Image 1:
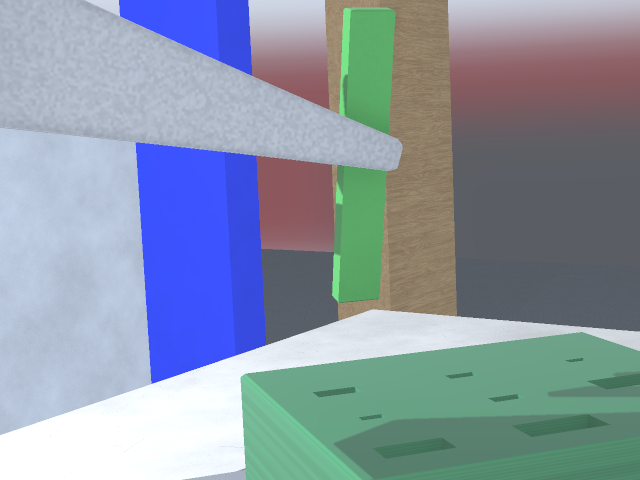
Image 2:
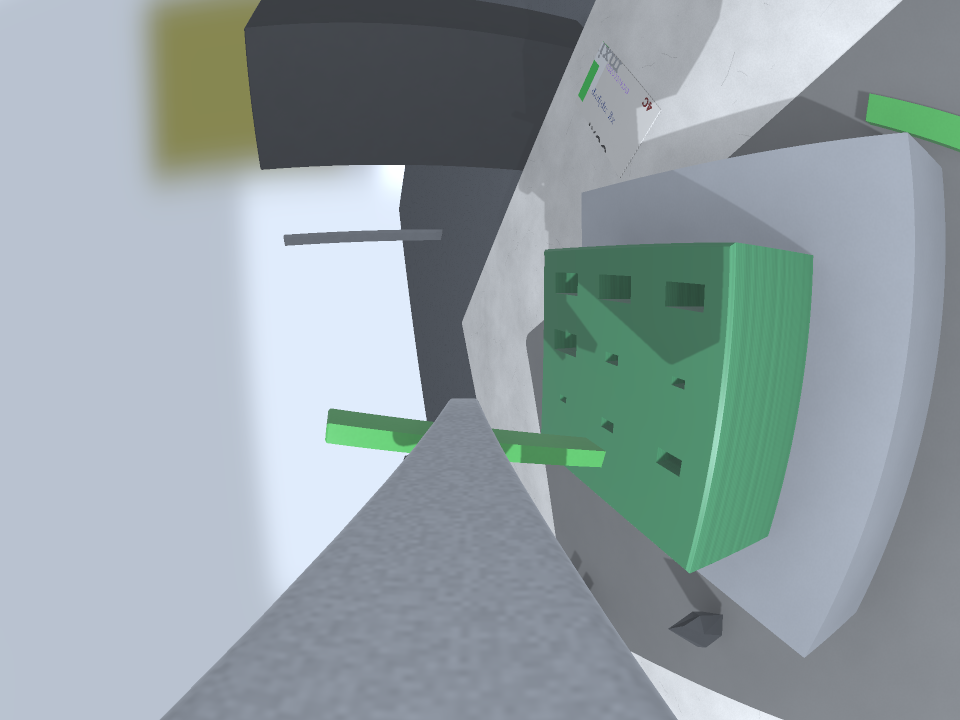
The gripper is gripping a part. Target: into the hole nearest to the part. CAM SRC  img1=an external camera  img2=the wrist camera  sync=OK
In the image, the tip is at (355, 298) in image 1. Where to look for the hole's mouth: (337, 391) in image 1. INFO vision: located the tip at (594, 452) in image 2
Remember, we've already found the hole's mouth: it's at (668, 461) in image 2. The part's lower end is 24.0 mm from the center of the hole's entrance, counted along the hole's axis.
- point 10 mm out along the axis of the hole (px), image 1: (335, 352)
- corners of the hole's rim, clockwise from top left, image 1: (312, 392), (354, 386), (361, 391), (319, 397)
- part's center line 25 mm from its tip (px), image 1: (360, 198)
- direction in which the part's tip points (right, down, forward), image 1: [-0.03, 0.94, 0.33]
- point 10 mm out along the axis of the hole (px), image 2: (641, 468)
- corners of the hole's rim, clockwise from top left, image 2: (658, 446), (681, 460), (679, 476), (655, 462)
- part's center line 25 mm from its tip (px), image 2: (509, 445)
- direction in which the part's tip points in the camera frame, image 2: [0.93, 0.15, 0.32]
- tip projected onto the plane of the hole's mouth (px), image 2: (663, 438)
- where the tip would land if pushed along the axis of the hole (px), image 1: (359, 395)

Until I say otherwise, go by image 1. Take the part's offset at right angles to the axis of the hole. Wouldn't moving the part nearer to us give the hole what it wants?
No

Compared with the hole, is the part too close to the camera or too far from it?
Too close

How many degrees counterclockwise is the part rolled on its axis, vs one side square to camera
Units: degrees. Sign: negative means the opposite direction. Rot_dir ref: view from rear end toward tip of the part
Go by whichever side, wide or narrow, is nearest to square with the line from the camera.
+22

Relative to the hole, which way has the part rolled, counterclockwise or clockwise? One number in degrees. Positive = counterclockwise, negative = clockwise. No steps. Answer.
0

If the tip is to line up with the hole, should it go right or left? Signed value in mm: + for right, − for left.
-5

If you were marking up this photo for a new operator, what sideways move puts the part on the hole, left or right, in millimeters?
Left, 5 mm

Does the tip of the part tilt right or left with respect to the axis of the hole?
left

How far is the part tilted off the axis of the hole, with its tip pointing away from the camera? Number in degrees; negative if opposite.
+12

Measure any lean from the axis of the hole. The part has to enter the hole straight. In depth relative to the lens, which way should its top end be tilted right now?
Away from the lens
